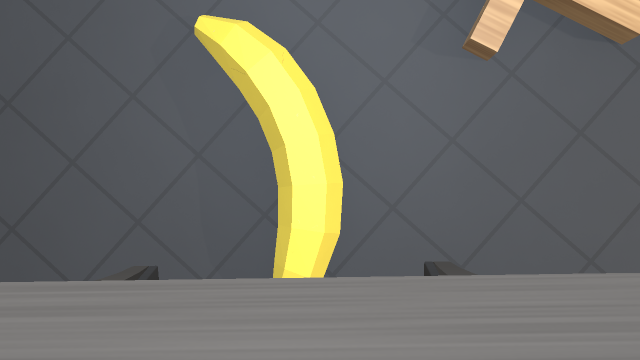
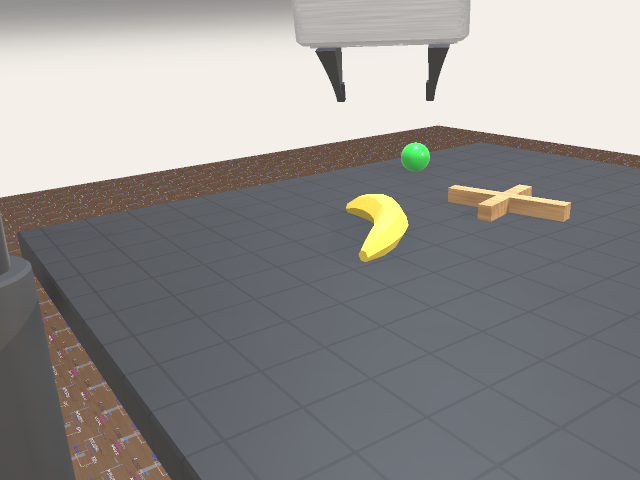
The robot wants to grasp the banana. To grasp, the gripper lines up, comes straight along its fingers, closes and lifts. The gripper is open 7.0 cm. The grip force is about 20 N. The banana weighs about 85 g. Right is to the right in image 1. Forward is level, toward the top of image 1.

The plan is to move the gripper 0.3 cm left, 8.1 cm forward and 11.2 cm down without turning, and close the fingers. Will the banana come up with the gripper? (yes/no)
no

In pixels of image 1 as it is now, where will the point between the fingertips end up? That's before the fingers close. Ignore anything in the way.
[301, 75]

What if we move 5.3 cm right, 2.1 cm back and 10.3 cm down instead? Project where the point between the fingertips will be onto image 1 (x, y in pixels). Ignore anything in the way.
[420, 287]

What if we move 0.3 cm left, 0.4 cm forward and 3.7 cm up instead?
[263, 278]

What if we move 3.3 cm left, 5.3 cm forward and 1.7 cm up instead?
[146, 56]

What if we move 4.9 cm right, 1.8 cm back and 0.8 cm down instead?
[470, 337]

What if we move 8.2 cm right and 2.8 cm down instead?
[554, 261]

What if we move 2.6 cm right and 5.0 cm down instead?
[373, 254]

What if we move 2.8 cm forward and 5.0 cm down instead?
[300, 177]

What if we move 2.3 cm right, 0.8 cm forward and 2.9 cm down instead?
[369, 236]
